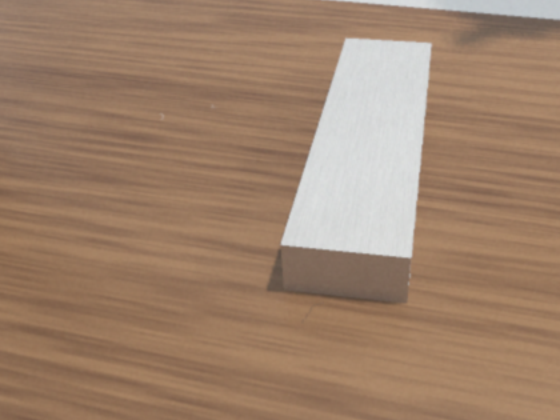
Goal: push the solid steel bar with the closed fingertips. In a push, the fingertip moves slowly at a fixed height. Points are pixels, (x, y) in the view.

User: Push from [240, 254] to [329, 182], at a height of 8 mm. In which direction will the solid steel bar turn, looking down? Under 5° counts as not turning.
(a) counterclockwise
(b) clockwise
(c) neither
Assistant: a
